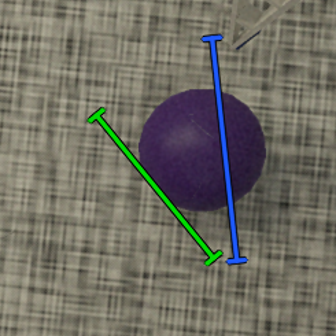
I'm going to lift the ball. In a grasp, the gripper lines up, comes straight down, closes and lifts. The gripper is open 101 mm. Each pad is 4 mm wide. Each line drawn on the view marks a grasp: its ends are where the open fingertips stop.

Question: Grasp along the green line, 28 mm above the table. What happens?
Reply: It slips out as the fingers close.
